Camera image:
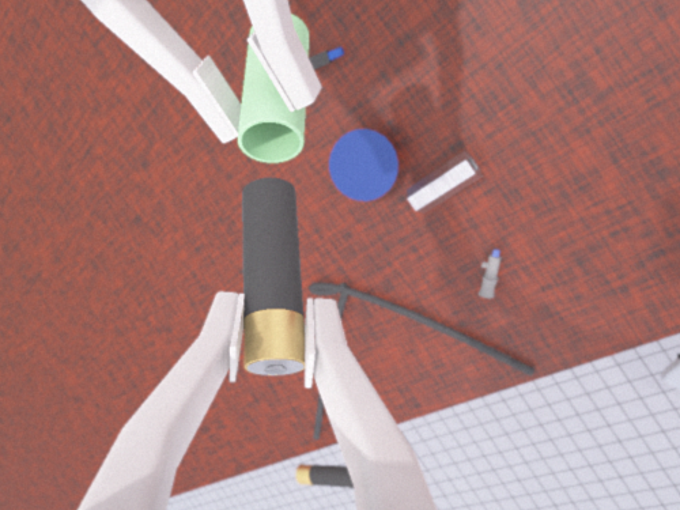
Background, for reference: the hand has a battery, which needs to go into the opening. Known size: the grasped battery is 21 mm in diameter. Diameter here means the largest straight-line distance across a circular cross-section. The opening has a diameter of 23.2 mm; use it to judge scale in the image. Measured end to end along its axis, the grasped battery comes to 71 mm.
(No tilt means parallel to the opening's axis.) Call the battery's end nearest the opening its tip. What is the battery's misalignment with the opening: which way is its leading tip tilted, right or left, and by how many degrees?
Left, 6 degrees

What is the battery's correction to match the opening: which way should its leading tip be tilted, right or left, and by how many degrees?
Right, 6 degrees

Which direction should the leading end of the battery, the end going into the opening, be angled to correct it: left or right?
right

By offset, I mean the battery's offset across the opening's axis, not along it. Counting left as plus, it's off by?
-1.0 mm

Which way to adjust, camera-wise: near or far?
Near.

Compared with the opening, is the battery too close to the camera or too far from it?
Too far
